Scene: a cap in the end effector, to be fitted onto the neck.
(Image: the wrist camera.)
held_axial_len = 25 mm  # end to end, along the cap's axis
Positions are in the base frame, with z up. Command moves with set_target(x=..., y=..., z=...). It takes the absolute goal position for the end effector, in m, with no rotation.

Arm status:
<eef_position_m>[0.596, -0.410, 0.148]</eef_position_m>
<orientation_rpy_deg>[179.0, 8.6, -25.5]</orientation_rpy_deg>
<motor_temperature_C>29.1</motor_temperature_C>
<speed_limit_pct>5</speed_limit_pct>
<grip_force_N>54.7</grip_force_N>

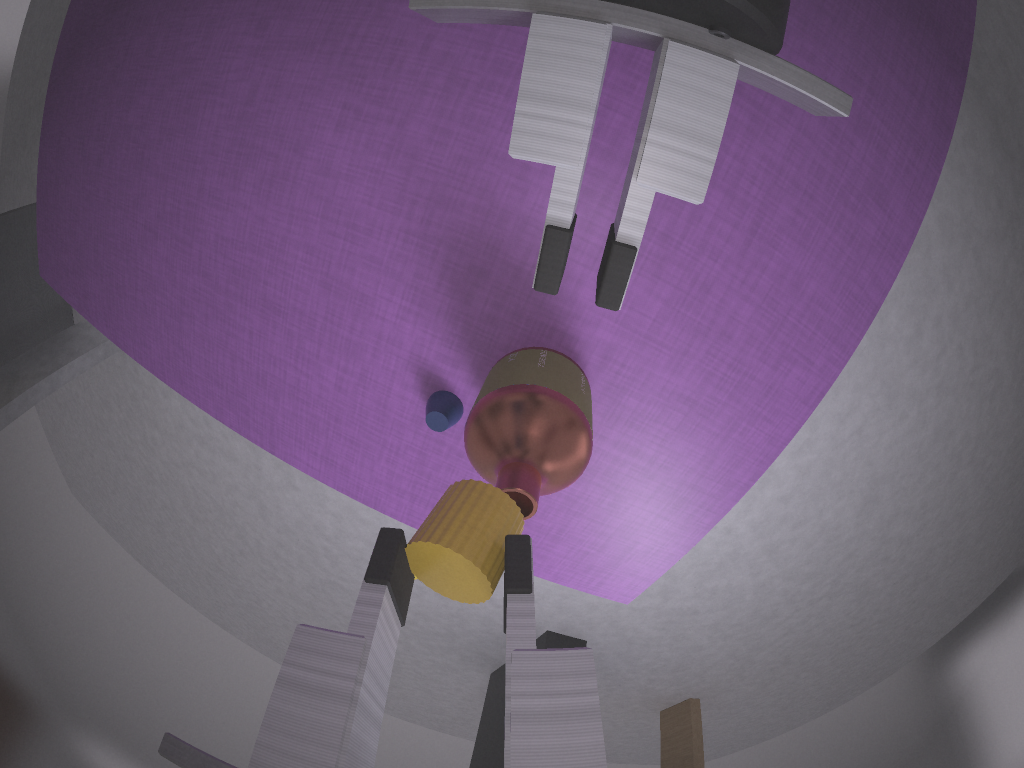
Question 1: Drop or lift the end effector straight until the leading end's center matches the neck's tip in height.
set_target(x=0.596, y=-0.410, z=0.111)
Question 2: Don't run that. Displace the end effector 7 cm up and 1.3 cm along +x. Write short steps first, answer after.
Now at [0.596, -0.410, 0.148]
Move by [0.013, 0.000, 0.070]
x: 0.596 + 0.013 = 0.609
y: -0.410 + 0.000 = -0.410
z: 0.148 + 0.070 = 0.218
Final answer: set_target(x=0.609, y=-0.410, z=0.218)
